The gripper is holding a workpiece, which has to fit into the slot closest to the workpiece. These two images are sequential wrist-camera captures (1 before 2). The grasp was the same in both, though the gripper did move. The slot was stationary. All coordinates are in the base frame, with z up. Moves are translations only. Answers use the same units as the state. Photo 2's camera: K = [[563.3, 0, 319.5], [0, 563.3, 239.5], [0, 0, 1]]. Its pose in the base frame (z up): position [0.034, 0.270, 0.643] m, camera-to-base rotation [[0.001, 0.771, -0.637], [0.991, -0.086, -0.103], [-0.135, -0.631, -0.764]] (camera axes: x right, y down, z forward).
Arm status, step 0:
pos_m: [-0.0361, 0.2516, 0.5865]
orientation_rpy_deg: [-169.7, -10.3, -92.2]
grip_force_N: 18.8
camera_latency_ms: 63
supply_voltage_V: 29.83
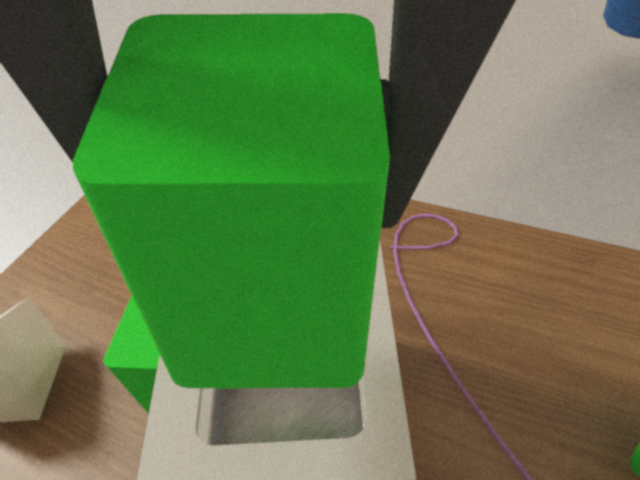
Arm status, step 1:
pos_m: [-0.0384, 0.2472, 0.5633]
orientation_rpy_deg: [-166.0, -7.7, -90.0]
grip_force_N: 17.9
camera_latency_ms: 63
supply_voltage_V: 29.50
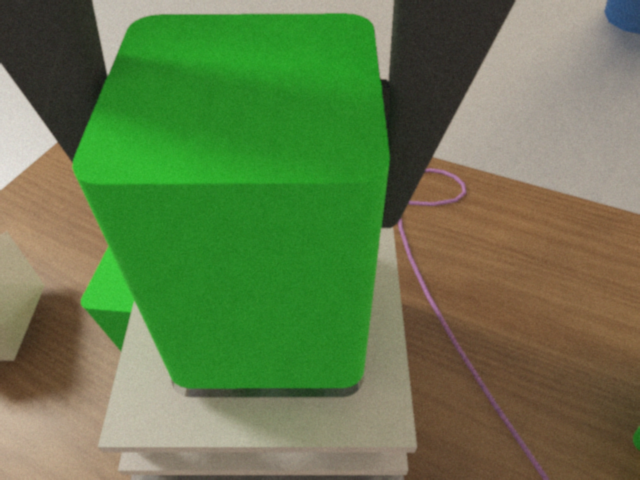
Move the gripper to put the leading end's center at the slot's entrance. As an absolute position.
[-0.0387, 0.2464, 0.5588]
